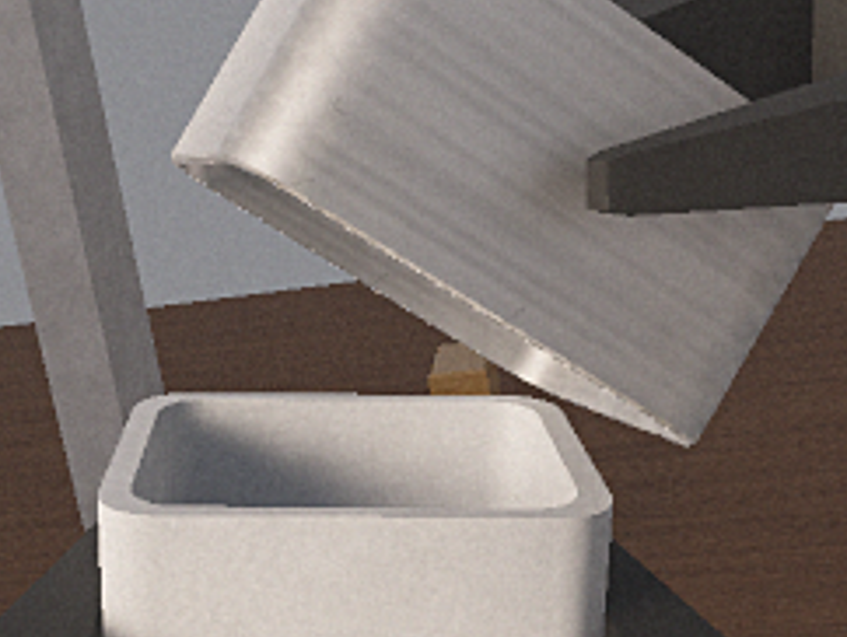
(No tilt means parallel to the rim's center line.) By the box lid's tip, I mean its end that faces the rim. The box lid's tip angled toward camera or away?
toward

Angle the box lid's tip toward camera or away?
away

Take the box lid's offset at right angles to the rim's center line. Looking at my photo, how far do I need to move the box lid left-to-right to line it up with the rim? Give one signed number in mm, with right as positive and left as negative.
-5.5 mm

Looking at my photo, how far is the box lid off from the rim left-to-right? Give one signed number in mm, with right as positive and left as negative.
+5.5 mm

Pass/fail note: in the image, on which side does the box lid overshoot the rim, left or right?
Right

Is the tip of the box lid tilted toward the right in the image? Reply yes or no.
no
